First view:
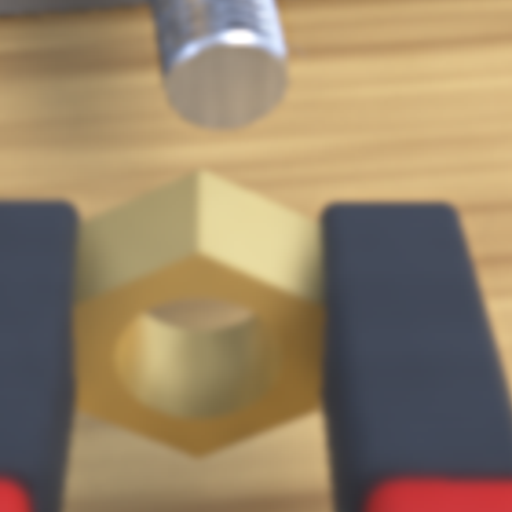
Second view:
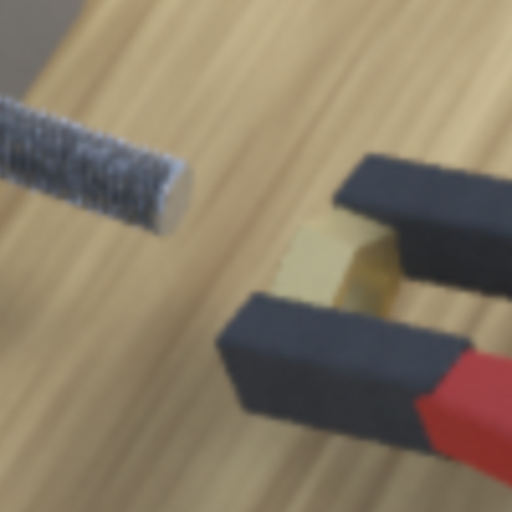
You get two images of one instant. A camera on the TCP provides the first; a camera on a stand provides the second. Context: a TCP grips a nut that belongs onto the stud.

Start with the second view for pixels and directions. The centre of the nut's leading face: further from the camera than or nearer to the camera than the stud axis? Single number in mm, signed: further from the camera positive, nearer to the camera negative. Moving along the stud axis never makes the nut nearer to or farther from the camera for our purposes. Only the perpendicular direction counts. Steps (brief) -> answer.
The second view: leading end at [305, 276], stud at [178, 201]
The first view: leading end at [199, 272], stud at [227, 85]
Let g be the gap along the axis, d the offset away from the second view's camera, and s the offset downward in the second view
s ≈ 3.5 mm
In the second view it looks 17.6 mm out along the axis: 0.94 g + 0.33 d = 17.6
In the first view it looks -4.5 mm across the axis (right is positive): 0.46 d - 0.89 s = -4.5
Solving: g = 19.8 mm, d = -3.0 mm
=> -3.0
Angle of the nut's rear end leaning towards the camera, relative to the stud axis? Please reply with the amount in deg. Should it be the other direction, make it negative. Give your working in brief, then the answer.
If it were straight, the nut would be seen about 72° from end-on
It's seen about 64° from end-on
Its rear end leans 72 - 64 = 8° nearer to the camera, so its leading end points further from the camera
=> +8
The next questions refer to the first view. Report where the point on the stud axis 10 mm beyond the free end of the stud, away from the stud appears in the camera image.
[246, 174]
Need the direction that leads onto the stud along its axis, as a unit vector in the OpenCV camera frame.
[-0.13, -0.65, 0.75]
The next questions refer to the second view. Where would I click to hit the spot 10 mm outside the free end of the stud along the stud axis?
[250, 226]
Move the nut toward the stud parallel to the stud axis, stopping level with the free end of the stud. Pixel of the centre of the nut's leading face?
[161, 225]
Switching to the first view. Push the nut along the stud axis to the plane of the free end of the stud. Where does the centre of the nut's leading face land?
[167, 86]
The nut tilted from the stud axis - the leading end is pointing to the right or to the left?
right
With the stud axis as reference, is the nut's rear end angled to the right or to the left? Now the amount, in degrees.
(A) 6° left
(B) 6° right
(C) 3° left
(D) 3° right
A
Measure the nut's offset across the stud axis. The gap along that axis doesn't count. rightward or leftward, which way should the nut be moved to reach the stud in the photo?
rightward
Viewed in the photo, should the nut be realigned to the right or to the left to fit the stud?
Right
